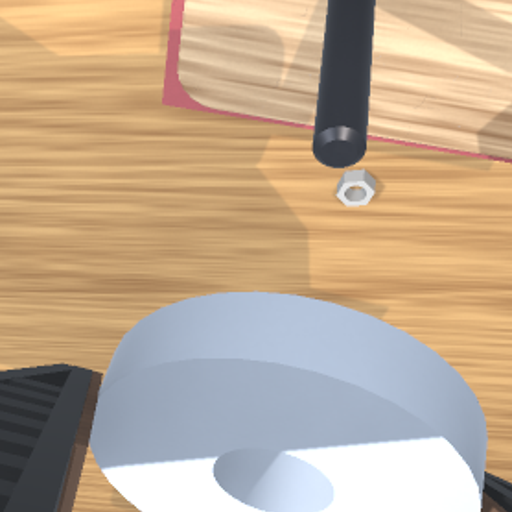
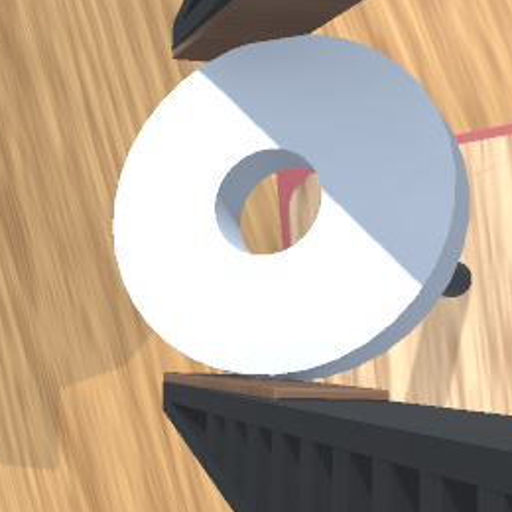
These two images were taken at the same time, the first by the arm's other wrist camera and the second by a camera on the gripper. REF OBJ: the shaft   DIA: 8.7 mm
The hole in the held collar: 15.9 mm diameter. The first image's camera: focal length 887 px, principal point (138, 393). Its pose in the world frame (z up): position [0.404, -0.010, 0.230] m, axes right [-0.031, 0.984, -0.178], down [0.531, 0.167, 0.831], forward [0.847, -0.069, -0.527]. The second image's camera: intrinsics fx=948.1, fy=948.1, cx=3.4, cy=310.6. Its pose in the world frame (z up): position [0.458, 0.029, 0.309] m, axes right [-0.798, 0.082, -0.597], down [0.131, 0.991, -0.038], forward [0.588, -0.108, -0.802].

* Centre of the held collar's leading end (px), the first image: (288, 419)
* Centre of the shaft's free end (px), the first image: (338, 153)
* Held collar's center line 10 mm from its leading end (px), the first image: (272, 482)
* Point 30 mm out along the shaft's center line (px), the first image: (326, 297)
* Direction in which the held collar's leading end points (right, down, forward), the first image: [0.29, -0.79, 0.54]
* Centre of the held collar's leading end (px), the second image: (290, 218)
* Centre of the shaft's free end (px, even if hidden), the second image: (396, 262)
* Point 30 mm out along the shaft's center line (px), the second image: (349, 248)
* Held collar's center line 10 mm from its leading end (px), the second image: (266, 201)
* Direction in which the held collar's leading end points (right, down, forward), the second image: [0.58, 0.16, 0.80]
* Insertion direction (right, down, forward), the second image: [0.60, 0.04, 0.80]
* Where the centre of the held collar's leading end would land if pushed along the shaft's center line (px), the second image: (380, 247)
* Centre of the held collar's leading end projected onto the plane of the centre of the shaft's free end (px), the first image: (315, 162)
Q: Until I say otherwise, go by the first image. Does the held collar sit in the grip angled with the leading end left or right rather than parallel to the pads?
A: Right
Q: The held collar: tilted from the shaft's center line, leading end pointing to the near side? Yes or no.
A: No
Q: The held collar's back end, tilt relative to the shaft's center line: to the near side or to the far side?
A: Near side
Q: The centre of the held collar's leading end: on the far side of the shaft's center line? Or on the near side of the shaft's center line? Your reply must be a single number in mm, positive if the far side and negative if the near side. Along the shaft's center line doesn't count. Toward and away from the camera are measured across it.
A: 2
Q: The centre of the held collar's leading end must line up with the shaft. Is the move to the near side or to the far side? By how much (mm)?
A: Near side, 2 mm
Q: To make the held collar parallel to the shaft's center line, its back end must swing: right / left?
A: Right
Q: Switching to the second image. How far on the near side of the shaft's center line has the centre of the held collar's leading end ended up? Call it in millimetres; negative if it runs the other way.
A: -4
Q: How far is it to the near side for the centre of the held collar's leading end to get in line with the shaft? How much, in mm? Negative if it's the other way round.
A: 4
